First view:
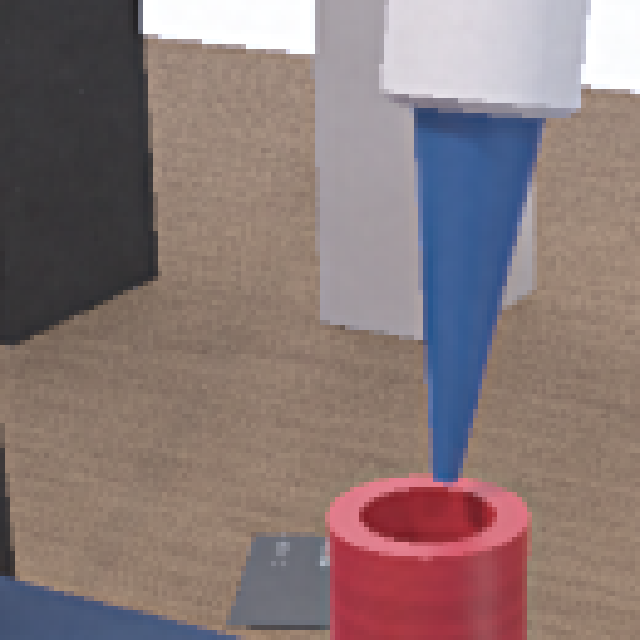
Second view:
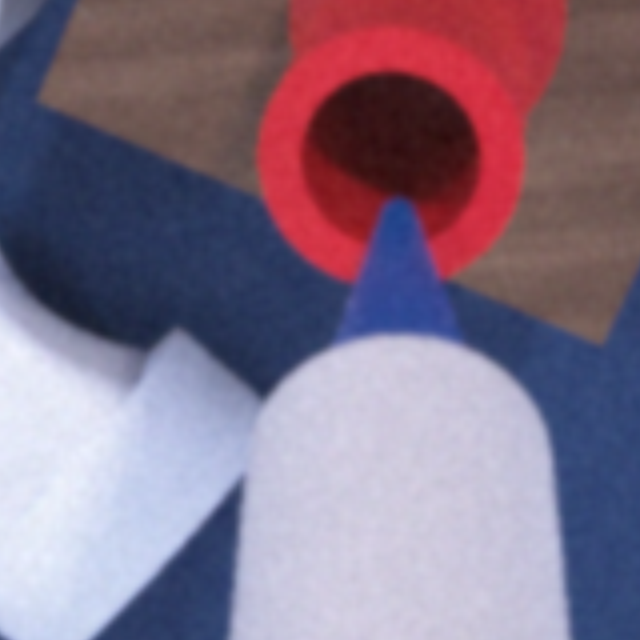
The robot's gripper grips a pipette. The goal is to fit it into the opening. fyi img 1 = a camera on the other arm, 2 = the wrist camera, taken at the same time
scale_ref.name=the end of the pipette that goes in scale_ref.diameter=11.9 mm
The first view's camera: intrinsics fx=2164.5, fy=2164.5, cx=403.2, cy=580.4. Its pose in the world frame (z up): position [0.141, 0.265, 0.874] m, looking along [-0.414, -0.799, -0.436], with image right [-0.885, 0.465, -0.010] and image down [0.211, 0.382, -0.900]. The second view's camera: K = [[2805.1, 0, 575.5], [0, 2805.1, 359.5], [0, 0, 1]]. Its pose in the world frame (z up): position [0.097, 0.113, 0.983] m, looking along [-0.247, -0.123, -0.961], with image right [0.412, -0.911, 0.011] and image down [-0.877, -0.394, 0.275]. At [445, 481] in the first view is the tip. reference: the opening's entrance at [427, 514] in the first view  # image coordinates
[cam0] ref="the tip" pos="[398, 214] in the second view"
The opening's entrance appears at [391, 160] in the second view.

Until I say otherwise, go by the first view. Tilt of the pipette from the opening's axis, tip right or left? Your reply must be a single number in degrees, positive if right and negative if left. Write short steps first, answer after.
Tip at [445, 481]
30 mm back along its center line: [475, 148]
If it were straight, that would be at [444, 158]
The difference has a component of 31.9 px right
At about 11.54 px/mm, that's 31.9 / 11.54 = 2.8 mm
Its back end leans asin(2.8 / 30) = 5° that way, so its tip points left
Answer: -5
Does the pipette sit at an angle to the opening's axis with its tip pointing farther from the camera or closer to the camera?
Closer
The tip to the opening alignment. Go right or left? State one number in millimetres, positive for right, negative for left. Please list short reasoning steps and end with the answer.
Tip at [445, 481], opening at [427, 514]
Gap along the axis ≈ 2.0 mm
Pushed straight in, it lands at [445, 501]
Its miss has a component of 17.7 px right
Scale that way ≈ 10.96 px/mm
Offset = 17.7 / 10.96 = 1.6 mm
Answer: -1.6
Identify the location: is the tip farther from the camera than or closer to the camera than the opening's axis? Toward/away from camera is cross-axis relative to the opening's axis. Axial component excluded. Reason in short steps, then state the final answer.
The first view: tip at [445, 481], opening at [427, 514]
The second view: tip at [398, 214], opening at [391, 160]
Let g be the gap along the axis, d the offset away from the first view's camera, and s the offset to the right in the first view
s ≈ 1.6 mm
In the first view it looks 3.1 mm out along the axis: 0.91 g + 0.41 d = 3.1
In the second view it looks 1.4 mm across the axis (right is positive): 0.79 d - 0.61 s = 1.4
Solving: g = 2.1 mm, d = 3.0 mm
Answer: Farther
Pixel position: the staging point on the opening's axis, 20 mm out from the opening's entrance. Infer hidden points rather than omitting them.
[426, 303]
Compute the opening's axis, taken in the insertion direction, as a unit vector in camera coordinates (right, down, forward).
[0.01, 0.90, 0.44]
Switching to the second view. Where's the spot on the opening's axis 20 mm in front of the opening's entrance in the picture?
[373, 226]
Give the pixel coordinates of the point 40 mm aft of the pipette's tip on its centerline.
[399, 521]
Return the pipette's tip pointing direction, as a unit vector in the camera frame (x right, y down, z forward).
[-0.06, -0.47, 0.88]
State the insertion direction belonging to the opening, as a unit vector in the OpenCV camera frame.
[-0.01, -0.28, 0.96]
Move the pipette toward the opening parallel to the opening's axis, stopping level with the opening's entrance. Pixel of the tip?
[399, 208]
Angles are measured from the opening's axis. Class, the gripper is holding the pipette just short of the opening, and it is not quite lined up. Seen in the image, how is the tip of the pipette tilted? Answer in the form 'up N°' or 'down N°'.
up 12°
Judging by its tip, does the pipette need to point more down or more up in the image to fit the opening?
down
